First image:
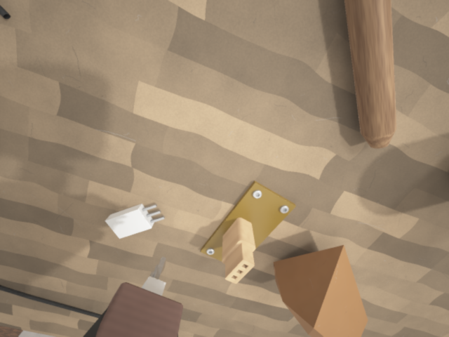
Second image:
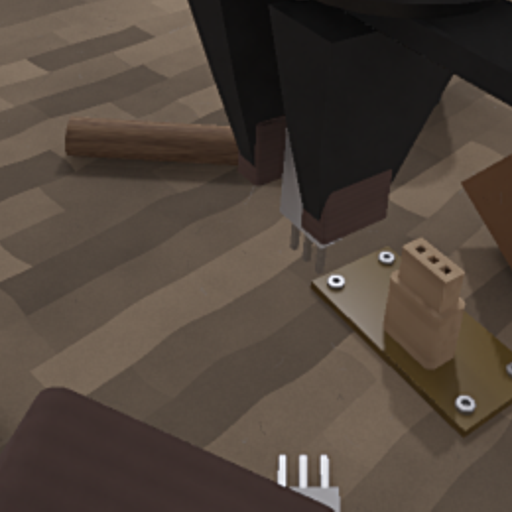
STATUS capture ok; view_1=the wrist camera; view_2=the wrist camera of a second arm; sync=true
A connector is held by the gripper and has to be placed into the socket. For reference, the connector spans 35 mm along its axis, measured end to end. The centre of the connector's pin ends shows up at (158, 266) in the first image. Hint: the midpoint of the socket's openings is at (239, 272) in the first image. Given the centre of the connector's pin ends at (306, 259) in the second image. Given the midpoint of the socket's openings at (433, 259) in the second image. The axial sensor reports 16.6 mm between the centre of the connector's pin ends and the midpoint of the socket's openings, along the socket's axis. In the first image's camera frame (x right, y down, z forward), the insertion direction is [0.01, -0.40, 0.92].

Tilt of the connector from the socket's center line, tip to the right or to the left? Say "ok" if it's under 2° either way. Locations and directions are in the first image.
ok

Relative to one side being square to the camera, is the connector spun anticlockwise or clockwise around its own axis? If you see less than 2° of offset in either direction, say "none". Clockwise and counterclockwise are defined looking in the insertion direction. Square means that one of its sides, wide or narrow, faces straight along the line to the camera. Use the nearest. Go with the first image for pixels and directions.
clockwise

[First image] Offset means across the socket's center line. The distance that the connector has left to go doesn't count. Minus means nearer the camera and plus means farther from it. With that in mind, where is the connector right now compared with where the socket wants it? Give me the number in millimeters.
-21 mm

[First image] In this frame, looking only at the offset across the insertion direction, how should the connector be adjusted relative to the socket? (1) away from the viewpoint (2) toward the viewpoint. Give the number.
1
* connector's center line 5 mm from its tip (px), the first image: (153, 278)
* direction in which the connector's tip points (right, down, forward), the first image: [0.01, -0.40, 0.92]
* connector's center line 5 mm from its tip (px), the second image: (308, 243)
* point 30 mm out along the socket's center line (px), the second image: (450, 169)
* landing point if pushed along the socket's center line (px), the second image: (300, 312)
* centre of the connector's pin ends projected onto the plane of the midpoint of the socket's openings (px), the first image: (169, 234)

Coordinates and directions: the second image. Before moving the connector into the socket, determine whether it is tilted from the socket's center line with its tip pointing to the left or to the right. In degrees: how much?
0.0°
